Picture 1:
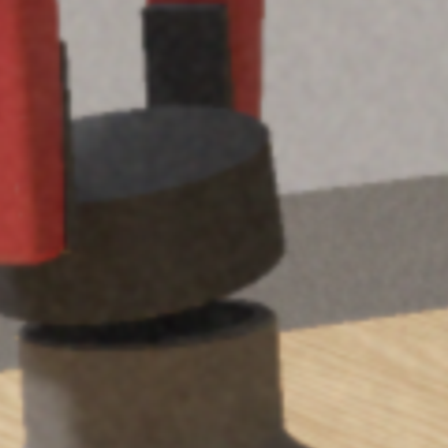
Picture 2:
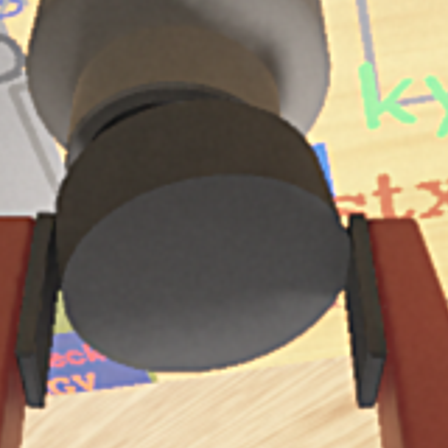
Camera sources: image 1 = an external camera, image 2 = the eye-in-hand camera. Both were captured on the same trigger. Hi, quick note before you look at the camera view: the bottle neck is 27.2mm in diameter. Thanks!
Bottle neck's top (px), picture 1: [147, 319]
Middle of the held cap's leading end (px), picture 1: [130, 269]
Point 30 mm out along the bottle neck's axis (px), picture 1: [128, 31]
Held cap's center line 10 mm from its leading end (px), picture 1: [116, 176]
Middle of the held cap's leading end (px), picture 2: [190, 206]
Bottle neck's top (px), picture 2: [174, 172]
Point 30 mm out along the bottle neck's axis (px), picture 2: [168, 370]
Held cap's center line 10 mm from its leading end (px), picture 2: [204, 267]
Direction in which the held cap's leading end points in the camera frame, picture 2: [-0.21, -0.70, 0.68]
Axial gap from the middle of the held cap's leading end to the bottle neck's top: 5.5 mm
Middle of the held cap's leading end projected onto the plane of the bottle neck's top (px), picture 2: [191, 175]
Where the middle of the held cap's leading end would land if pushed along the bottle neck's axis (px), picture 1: [133, 322]

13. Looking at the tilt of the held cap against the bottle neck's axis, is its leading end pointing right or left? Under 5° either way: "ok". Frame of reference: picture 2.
Left

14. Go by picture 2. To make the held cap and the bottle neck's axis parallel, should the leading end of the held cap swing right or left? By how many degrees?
Right, 10°

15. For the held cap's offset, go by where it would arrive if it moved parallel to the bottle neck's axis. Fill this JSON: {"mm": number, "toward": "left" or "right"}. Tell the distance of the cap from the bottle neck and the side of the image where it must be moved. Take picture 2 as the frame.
{"mm": 2.1, "toward": "left"}

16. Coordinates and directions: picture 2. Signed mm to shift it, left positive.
2.1 mm

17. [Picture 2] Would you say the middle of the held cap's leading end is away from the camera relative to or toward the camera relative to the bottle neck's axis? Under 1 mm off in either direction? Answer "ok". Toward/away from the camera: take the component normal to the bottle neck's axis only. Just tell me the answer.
ok

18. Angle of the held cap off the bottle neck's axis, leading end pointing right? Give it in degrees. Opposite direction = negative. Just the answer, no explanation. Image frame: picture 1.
5
